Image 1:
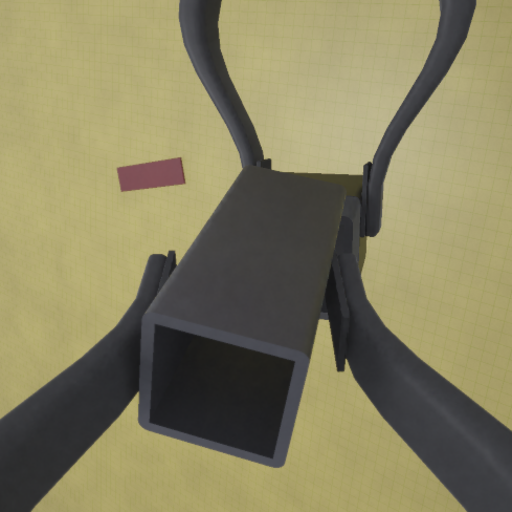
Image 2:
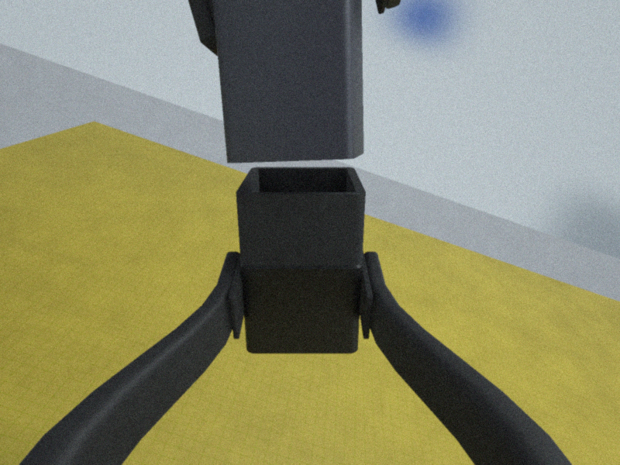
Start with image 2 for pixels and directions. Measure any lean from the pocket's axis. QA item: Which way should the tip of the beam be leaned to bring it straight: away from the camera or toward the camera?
The tip should be leaned 8.0° away from the camera.

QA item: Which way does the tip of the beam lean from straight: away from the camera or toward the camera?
The tip leans 8.0° toward the camera.

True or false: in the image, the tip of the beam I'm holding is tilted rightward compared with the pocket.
True

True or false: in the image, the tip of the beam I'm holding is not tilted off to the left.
True

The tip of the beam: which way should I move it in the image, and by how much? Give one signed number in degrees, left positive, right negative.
2.4°

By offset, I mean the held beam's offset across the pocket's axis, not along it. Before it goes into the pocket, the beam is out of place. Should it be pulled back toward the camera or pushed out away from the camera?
Pushed out

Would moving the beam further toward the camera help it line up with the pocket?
No
